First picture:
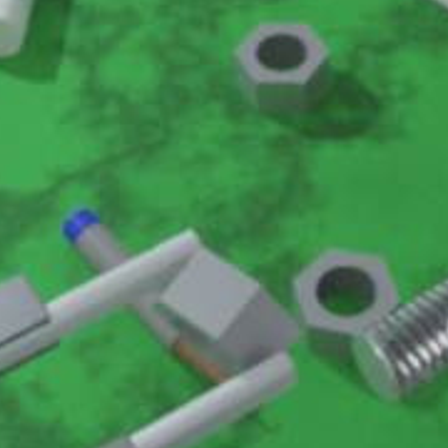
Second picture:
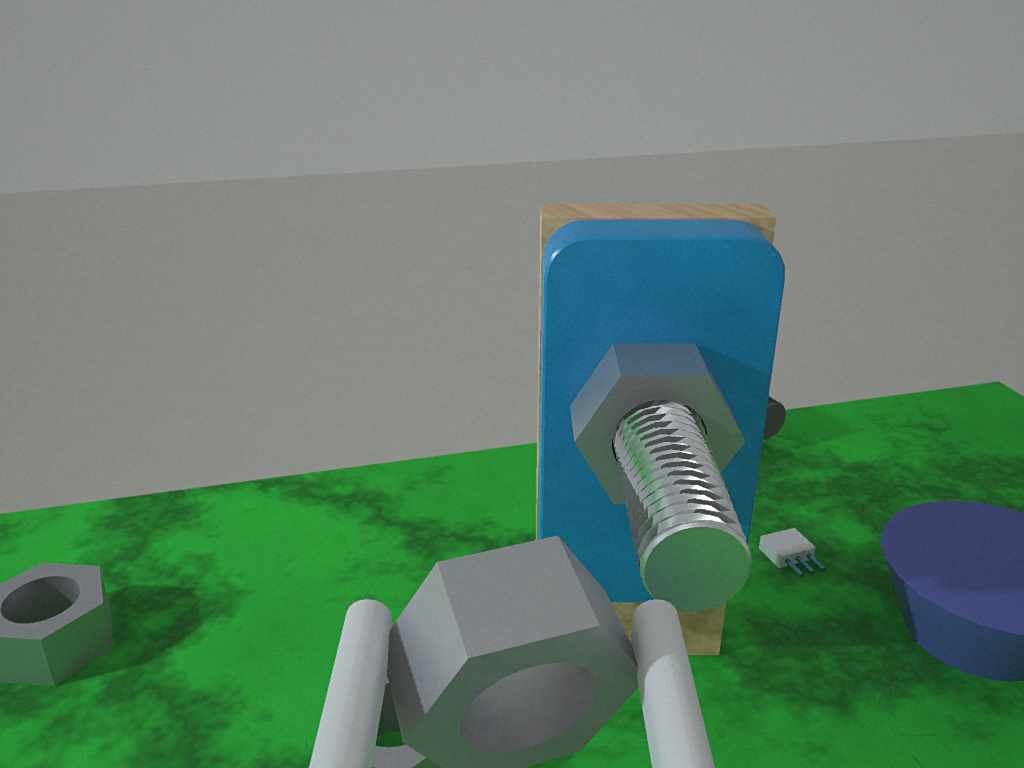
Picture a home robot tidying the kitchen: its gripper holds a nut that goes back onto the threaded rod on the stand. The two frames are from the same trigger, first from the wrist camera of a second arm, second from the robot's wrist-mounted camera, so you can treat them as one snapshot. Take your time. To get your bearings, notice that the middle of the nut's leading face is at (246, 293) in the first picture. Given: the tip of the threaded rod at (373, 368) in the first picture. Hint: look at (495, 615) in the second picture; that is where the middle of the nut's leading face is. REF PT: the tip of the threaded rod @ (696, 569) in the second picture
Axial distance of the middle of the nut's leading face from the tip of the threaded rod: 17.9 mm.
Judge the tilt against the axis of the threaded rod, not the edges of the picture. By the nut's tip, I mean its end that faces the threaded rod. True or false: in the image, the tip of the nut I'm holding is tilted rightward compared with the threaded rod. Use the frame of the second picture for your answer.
False
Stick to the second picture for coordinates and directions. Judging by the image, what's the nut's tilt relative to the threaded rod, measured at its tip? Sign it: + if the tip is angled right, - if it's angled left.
-15.5°
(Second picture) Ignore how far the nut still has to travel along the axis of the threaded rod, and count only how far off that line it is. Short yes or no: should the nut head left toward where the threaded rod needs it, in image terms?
No
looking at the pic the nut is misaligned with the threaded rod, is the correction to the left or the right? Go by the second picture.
to the right
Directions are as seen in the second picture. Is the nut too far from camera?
No
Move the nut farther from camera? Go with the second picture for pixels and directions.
Yes
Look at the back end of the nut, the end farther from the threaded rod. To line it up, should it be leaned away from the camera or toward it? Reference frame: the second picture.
Toward it
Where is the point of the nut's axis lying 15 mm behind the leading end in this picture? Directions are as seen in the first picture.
(215, 330)
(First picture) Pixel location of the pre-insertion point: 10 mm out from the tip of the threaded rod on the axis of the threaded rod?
(345, 385)
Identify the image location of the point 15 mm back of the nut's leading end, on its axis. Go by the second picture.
(520, 682)
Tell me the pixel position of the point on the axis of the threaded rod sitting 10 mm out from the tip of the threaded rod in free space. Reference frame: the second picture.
(705, 601)
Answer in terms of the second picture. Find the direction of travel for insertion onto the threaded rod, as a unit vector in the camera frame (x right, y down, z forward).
[0.00, -0.44, 0.90]
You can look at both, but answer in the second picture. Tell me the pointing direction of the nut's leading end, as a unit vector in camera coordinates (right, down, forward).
[-0.30, -0.60, 0.74]
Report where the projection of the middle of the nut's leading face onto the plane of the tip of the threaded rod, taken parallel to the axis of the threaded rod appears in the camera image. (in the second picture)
(496, 557)
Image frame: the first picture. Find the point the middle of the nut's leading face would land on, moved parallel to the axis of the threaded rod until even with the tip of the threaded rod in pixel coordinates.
(295, 266)
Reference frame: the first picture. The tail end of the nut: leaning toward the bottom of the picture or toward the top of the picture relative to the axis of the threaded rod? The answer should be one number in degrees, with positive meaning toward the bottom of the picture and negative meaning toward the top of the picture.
21.5
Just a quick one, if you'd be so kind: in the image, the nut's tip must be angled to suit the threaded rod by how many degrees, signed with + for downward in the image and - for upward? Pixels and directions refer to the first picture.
+21.5°
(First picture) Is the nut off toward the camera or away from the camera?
away from the camera
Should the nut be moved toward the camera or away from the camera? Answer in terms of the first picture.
toward the camera
